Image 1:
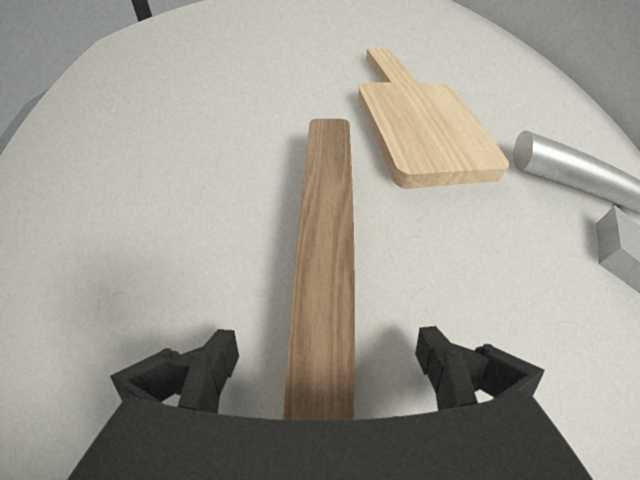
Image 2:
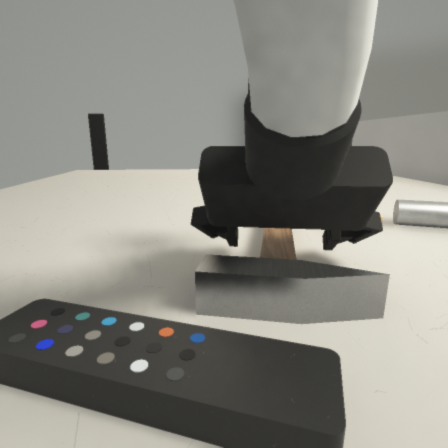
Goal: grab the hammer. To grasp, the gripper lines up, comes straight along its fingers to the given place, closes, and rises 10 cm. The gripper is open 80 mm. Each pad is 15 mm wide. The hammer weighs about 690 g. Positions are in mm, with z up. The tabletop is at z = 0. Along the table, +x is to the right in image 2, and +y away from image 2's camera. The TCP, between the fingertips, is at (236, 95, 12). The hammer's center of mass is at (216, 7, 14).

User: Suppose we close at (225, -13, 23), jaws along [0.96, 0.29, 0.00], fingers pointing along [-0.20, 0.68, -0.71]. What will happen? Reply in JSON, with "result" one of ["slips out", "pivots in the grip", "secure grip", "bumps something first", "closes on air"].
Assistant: {"result": "bumps something first"}
